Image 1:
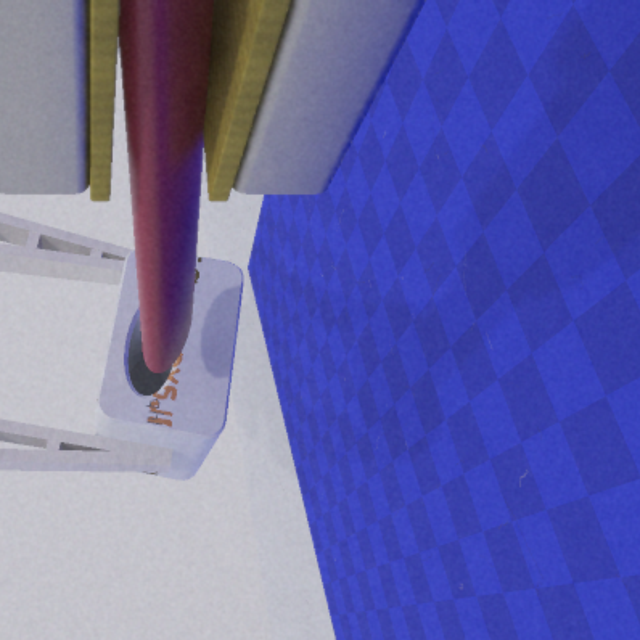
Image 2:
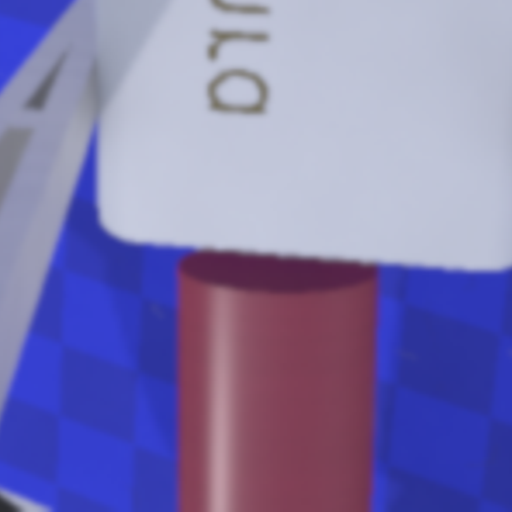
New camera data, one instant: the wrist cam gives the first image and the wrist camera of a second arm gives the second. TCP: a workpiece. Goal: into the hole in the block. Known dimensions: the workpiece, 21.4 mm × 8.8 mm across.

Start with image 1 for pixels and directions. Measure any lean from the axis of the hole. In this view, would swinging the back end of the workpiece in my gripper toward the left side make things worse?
Yes
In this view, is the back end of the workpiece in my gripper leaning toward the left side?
Yes
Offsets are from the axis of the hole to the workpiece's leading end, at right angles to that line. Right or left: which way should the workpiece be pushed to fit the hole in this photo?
It should be pushed to the left.
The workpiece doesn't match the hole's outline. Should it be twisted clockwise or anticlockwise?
anticlockwise
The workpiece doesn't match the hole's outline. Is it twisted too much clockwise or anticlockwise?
clockwise
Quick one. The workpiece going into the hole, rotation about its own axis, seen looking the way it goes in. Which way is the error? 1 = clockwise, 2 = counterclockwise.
1
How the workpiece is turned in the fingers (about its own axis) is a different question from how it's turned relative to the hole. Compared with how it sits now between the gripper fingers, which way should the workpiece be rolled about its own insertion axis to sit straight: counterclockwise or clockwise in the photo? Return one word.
counterclockwise
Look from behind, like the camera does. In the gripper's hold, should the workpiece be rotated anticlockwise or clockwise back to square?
It should be rotated anticlockwise by 14.9 degrees.
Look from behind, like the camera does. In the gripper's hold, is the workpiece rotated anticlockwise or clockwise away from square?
It's rotated clockwise by 14.9 degrees.
